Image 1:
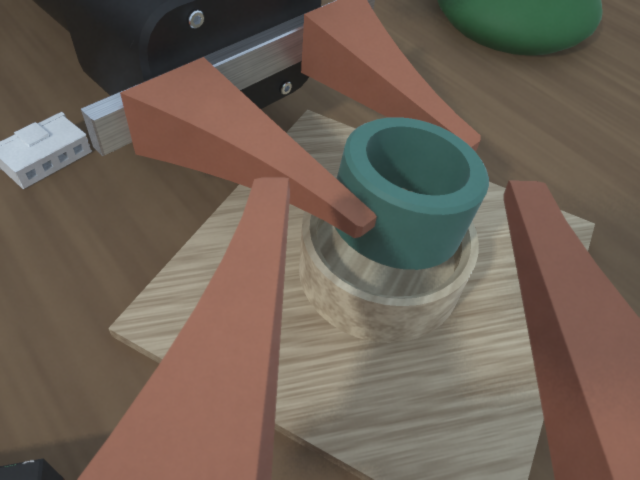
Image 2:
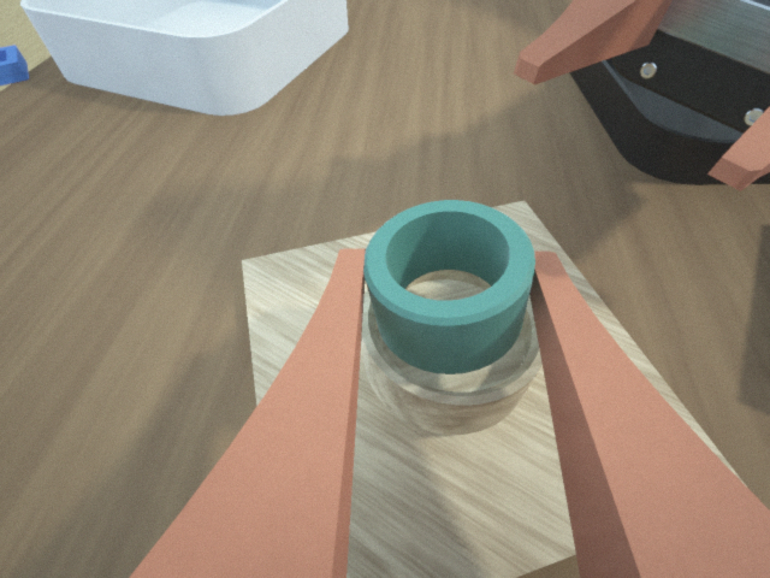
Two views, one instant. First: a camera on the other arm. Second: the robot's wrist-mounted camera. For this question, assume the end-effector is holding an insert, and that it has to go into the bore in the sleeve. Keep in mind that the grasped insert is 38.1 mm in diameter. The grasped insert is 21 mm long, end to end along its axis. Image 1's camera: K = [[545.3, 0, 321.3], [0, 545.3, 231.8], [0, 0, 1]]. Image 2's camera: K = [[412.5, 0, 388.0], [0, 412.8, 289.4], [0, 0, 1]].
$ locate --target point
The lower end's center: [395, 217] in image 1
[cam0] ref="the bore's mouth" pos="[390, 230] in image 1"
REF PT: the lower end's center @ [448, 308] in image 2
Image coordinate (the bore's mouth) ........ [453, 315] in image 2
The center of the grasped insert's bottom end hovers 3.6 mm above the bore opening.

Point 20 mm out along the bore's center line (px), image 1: [403, 180]
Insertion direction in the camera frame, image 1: [-0.07, 0.63, 0.77]
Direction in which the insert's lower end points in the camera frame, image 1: [-0.17, 0.68, 0.71]
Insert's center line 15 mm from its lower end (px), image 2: [446, 270]
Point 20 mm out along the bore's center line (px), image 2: [463, 265]
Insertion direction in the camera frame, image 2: [0.01, 0.62, 0.78]
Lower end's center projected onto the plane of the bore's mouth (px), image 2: [446, 316]
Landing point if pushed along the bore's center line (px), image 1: [393, 225]
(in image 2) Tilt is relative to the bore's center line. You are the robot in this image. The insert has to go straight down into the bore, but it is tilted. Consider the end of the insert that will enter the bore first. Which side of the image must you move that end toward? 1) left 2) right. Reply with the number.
1
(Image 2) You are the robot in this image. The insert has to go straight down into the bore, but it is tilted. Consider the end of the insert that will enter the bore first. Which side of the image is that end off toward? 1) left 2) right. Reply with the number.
2
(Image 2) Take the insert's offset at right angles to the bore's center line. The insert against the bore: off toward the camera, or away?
toward the camera
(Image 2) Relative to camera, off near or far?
Near
